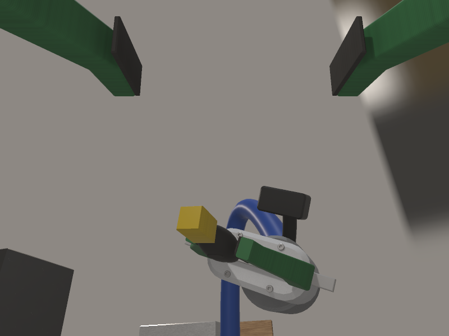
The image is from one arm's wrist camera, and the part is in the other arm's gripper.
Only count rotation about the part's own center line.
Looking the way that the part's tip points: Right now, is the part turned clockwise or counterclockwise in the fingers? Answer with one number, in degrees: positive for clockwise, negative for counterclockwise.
16
